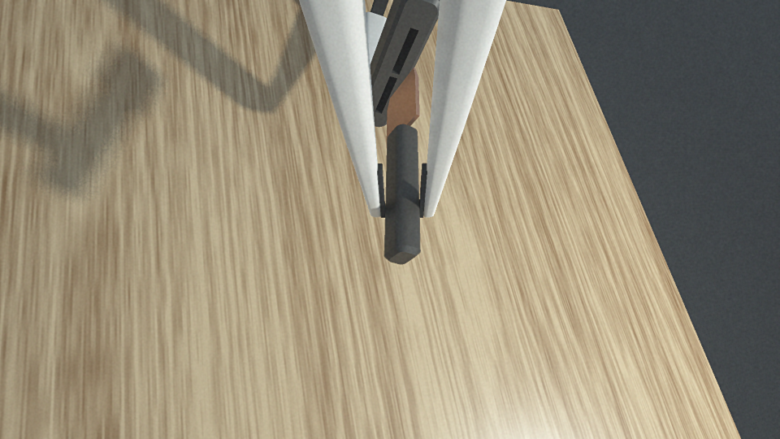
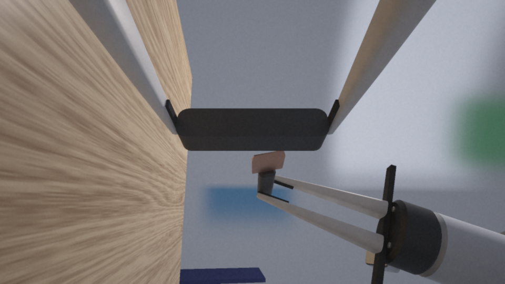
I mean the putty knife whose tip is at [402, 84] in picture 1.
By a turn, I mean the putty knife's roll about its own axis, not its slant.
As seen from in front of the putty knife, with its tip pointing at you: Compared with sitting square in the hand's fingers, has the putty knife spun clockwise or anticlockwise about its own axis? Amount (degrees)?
32 deg anticlockwise

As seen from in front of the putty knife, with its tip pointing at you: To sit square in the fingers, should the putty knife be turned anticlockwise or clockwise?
clockwise

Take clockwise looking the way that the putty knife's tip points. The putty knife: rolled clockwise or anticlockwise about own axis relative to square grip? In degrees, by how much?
32 deg clockwise
